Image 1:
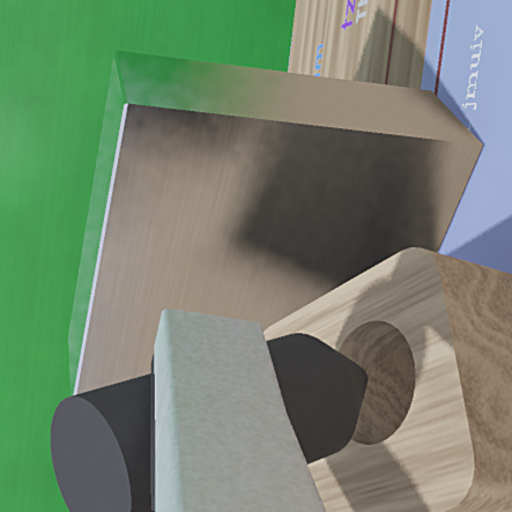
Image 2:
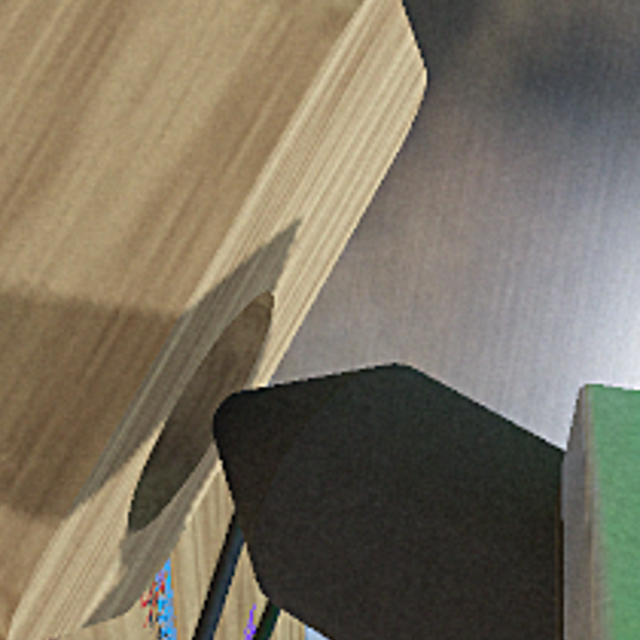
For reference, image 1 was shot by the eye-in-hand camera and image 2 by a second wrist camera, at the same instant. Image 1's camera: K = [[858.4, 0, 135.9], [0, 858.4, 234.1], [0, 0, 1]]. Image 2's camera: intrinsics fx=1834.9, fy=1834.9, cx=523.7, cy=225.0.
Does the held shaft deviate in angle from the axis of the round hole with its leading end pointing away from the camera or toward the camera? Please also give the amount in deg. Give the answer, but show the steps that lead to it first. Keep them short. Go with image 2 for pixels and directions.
If it were straight, the held shaft would be seen about 80° from end-on
It's seen about 57° from end-on
Its tail end leans 80 - 57 = 23° toward the camera, so its leading end points away from the camera
Answer: Away, 23 degrees
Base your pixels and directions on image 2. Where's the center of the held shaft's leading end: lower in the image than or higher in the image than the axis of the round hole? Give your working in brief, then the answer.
Leading end at [230, 415], round hole at [203, 411]
Gap along the axis ≈ 1.9 mm
Pushed straight in, it lands at [209, 403]
Its miss has a component of 9.7 px up in the image
Scale that way ≈ 12.93 px/mm
Offset = 9.7 / 12.93 = 0.8 mm
Answer: Higher
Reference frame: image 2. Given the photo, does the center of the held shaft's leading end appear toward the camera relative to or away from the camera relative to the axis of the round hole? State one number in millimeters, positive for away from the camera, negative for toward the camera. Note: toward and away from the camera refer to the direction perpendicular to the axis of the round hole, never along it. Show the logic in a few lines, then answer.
Image 2: leading end at [230, 415], round hole at [203, 411]
Image 1: leading end at [358, 376], round hole at [370, 381]
Let g be the gap along the axis, d the offset away from image 2's camera, and s the offset downward in image 2
s ≈ -0.7 mm
In image 2 it looks 2.0 mm out along the axis: 0.98 g + 0.19 d = 2.0
In image 1 it looks -0.4 mm across the axis (down is positive): -0.94 d - 0.35 s = -0.4
Solving: g = 1.9 mm, d = 0.7 mm
Answer: +0.7
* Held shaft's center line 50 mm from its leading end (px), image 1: [119, 458]
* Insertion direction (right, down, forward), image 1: [0.88, 0.22, 0.41]
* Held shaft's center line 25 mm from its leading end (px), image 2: [480, 565]
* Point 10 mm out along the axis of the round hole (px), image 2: [314, 473]
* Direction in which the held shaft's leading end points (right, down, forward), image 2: [-0.80, -0.39, 0.46]
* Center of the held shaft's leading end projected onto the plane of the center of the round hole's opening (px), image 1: [366, 378]
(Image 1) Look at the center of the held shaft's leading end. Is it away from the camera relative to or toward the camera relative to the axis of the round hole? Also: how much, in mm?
Away, 1.0 mm
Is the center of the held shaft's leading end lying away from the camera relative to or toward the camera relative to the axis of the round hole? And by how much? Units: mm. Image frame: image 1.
Away, 1.0 mm
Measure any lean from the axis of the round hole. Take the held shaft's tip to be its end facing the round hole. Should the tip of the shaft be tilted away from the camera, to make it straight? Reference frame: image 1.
No
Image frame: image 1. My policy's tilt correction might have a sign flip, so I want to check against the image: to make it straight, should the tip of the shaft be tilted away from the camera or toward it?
The tip should be tilted toward the camera.
